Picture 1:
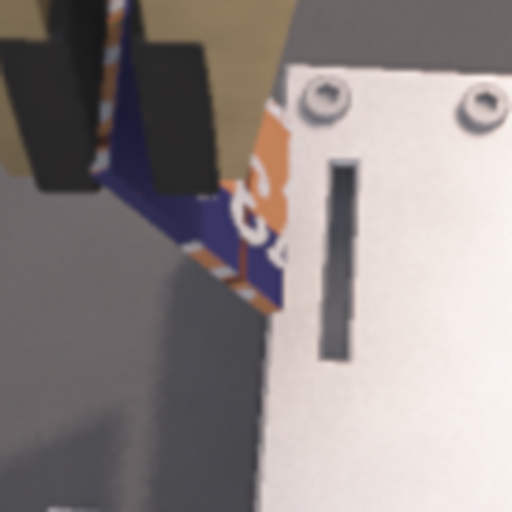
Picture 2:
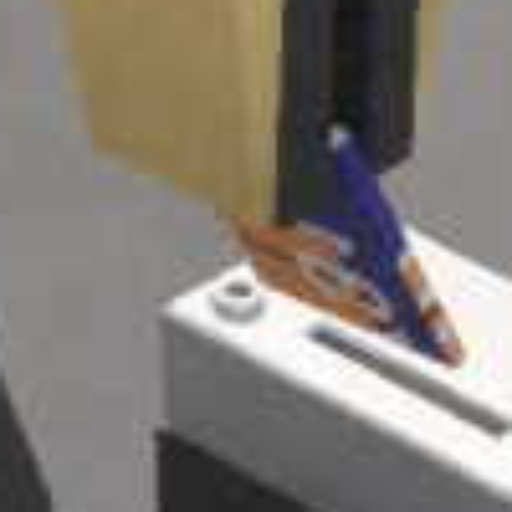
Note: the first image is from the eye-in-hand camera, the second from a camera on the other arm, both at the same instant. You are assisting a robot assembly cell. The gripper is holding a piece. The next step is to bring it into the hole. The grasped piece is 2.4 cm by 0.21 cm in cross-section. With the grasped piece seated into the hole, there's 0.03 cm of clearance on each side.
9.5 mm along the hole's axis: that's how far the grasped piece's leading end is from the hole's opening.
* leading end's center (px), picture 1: (279, 215)
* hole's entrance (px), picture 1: (339, 257)
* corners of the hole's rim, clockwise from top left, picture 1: (333, 162), (355, 163), (346, 357), (323, 356)
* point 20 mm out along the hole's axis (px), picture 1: (347, 176)
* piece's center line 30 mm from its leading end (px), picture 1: (123, 73)
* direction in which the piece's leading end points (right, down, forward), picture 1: [0.51, 0.37, 0.78]
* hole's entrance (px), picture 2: (408, 378)
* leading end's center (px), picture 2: (362, 320)
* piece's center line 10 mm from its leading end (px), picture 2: (325, 256)
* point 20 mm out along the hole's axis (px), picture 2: (416, 193)
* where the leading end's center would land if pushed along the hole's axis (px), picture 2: (360, 405)
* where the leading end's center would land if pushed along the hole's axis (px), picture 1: (279, 252)
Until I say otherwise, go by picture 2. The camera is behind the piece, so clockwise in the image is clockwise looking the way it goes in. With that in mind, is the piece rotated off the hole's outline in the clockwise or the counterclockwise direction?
It's rotated off in the counterclockwise direction.
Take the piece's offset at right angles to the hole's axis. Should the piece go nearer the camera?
No
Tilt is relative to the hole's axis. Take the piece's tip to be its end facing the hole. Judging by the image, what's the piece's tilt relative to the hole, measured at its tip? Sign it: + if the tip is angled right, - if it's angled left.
20°
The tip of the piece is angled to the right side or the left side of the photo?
It is angled to the right side.
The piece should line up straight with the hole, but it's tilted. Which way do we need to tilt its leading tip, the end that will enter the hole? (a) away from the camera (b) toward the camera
b
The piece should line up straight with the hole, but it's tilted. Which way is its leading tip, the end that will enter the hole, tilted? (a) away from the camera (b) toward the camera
a
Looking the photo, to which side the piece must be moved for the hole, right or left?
Right
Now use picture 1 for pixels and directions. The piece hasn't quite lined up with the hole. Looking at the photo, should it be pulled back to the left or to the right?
It should be pulled back to the right.
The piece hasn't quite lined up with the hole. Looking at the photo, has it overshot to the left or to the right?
It has overshot to the left.
